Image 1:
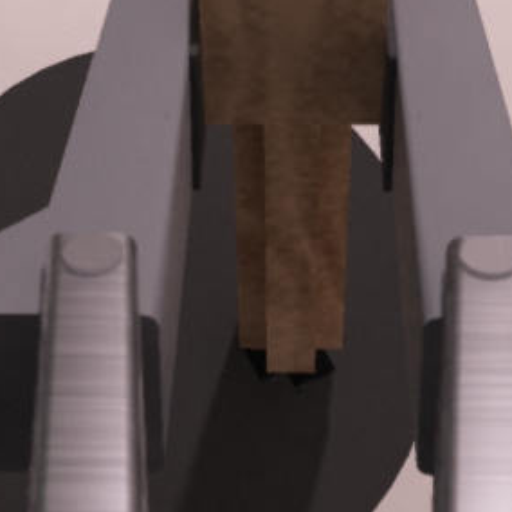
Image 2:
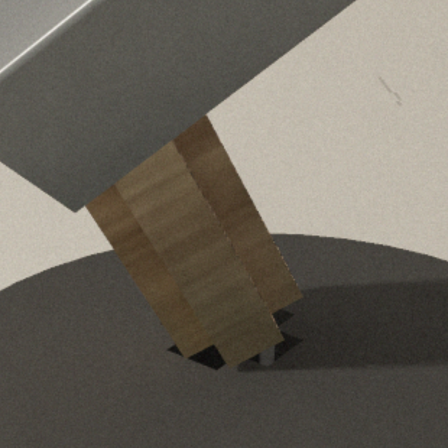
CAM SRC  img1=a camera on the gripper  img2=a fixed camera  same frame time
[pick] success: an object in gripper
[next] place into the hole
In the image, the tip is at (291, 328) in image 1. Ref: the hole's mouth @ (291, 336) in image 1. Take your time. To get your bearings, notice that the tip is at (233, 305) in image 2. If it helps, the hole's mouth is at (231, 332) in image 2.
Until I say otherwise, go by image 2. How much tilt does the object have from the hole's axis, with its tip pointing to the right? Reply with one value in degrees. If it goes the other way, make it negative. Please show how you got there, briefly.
Tip at (233, 305)
20 mm back along its center line: (163, 187)
If it were straight, that would be at (234, 117)
The difference has a component of 69.6 px to the left
At about 11.13 px/mm, that's 69.6 / 11.13 = 6.3 mm
Its back end leans asin(6.3 / 20) = 18° that way, so its tip points to the right
Answer: 18

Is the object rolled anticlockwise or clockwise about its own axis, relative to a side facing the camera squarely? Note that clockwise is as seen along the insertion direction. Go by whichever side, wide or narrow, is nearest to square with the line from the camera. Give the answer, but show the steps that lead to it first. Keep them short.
Across its tip, its midline runs from (175, 336) to (291, 275)
Square to the camera, that would run from (176, 339) to (290, 272)
So it's rolled about 4° clockwise
Answer: Clockwise

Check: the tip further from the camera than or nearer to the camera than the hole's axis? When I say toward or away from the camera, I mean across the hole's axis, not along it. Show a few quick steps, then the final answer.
Image 2: tip at (233, 305), hole at (231, 332)
Image 1: tip at (291, 328), hole at (291, 336)
Let g be the gap along the axis, d the offset away from image 2's camera, and s the offset to the right in image 2
s ≈ 0.2 mm
In image 2 it looks 2.5 mm out along the axis: 0.85 g + 0.52 d = 2.5
In image 1 it looks -0.9 mm across the axis (down is positive): 0.74 d + 0.68 s = -0.9
Solving: g = 3.8 mm, d = -1.4 mm
Answer: Nearer

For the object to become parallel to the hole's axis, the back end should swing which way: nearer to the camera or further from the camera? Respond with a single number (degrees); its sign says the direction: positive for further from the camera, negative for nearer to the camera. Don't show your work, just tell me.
26

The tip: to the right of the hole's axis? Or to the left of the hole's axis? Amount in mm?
0.2 mm right

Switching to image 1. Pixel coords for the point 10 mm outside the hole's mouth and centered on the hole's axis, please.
(316, 325)

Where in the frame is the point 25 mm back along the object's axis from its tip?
(291, 202)

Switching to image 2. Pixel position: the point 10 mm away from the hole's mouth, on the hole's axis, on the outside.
(232, 242)

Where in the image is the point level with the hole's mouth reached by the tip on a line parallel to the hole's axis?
(233, 338)

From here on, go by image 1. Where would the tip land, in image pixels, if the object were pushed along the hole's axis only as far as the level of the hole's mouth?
(282, 333)

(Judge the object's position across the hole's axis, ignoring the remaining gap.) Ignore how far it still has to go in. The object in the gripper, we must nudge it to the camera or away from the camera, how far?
Away from the camera, 1.0 mm.

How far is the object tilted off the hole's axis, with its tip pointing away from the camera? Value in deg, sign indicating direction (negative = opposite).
3

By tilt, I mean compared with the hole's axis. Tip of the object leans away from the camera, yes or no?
Yes
